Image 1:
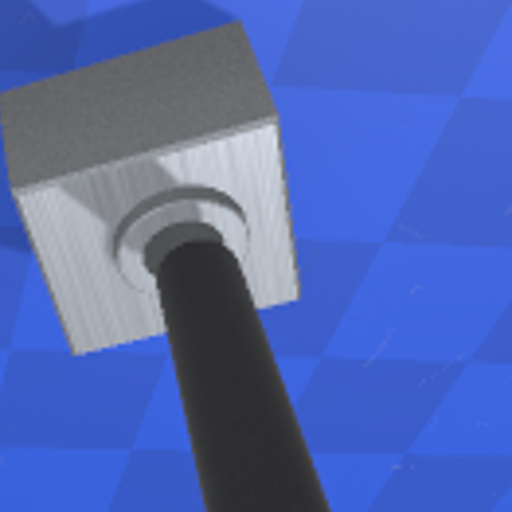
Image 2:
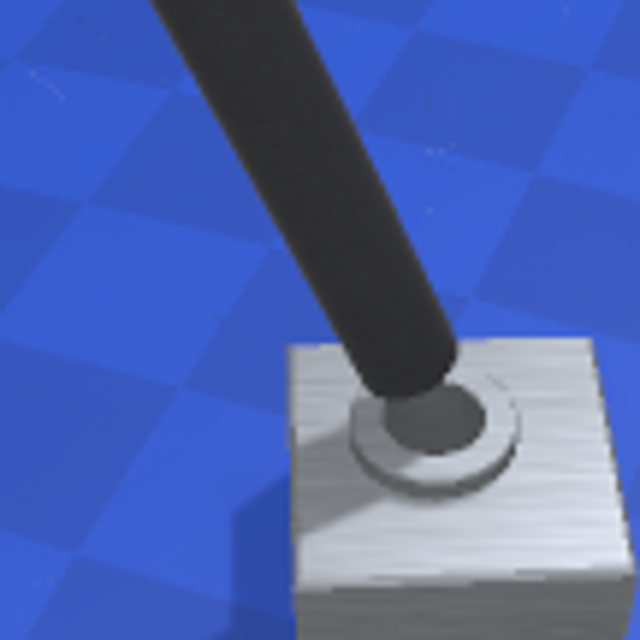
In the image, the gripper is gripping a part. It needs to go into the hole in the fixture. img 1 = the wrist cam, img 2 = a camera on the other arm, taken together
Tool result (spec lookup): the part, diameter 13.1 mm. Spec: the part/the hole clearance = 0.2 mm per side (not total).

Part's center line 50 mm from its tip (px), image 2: [253, 58]
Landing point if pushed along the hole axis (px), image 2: [407, 411]
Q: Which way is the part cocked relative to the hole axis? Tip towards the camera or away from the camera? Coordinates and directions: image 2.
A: Away
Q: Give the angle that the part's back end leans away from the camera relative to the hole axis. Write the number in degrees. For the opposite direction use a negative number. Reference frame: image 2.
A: -2.7
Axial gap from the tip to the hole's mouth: 9.6 mm
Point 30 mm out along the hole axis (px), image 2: [440, 241]
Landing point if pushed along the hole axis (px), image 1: [186, 236]
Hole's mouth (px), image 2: [434, 416]
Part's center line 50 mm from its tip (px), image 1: [253, 465]
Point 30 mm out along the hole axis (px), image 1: [223, 393]
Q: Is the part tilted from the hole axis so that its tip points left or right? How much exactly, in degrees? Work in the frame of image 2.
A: Right, 19.8°
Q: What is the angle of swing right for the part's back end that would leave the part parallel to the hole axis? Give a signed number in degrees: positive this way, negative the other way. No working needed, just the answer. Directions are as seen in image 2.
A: 19.8
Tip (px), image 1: [198, 278]
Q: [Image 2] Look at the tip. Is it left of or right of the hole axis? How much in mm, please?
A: Left, 3.4 mm
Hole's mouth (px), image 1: [183, 251]
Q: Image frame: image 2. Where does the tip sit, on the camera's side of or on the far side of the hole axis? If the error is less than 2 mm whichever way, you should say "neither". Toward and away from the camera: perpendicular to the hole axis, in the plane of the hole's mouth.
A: neither
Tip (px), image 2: [408, 359]
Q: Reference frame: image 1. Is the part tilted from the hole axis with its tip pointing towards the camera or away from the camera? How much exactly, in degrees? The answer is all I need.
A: Away, 20.0°
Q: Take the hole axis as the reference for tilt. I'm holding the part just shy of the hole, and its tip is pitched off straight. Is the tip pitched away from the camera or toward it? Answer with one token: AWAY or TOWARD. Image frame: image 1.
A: AWAY
